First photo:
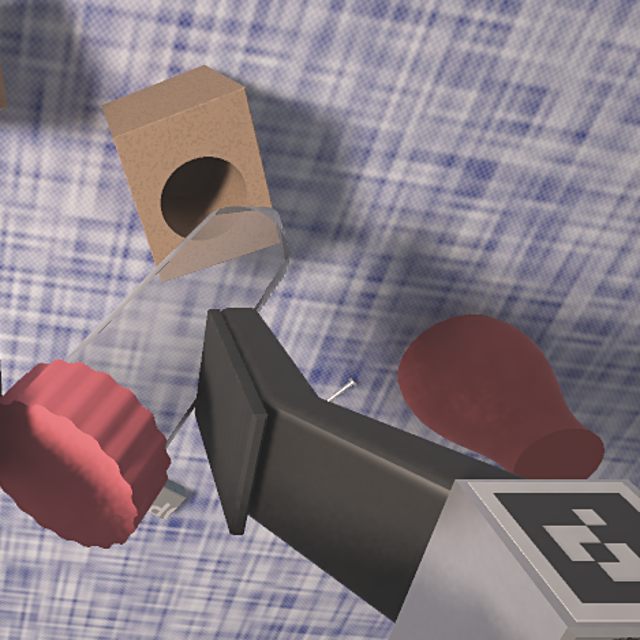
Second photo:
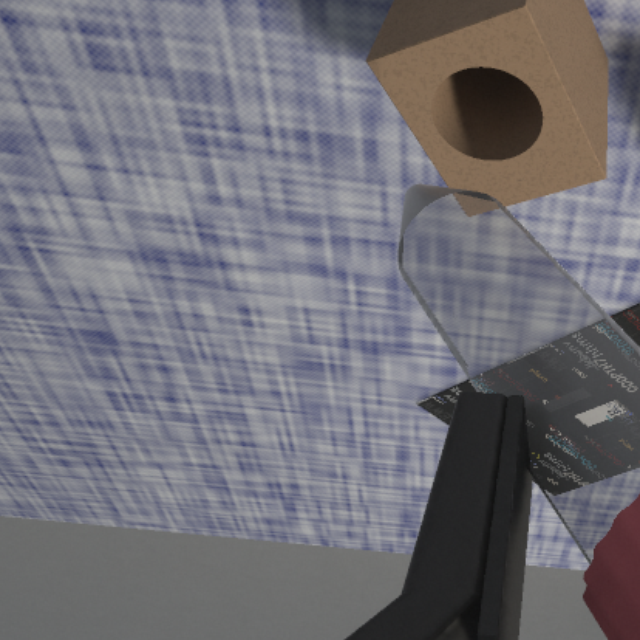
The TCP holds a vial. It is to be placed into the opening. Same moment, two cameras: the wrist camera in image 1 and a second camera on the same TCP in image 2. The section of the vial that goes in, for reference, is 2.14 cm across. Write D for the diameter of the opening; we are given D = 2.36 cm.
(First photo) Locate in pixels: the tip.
(268,217)
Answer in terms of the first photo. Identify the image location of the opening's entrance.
(203,199)
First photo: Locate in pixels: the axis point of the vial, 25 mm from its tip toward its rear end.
(230,263)
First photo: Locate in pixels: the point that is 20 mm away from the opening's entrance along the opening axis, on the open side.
(219,223)
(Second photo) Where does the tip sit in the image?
(417,196)
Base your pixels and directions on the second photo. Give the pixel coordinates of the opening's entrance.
(487,116)
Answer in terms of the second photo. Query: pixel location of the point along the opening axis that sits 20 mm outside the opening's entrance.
(474,176)
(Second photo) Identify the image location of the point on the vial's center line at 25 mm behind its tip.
(471,263)
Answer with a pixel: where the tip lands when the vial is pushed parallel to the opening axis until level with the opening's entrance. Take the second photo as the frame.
(438,125)
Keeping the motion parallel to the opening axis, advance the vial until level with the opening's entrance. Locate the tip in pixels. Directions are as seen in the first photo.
(244,190)
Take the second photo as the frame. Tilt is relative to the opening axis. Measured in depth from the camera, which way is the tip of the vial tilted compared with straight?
Away from the camera
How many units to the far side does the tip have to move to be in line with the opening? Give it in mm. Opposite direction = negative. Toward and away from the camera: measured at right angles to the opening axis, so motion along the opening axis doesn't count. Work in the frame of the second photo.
-5.9
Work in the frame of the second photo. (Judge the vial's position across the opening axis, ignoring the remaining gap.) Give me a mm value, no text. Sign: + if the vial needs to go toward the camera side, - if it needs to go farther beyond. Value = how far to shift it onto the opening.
5.9
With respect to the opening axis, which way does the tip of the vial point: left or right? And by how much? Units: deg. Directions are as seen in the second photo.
28.3° left
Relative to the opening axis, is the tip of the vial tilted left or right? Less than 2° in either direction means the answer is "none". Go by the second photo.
Left
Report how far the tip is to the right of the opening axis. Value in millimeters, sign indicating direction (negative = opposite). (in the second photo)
-9.3
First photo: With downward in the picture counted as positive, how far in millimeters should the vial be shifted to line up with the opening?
+2.7 mm
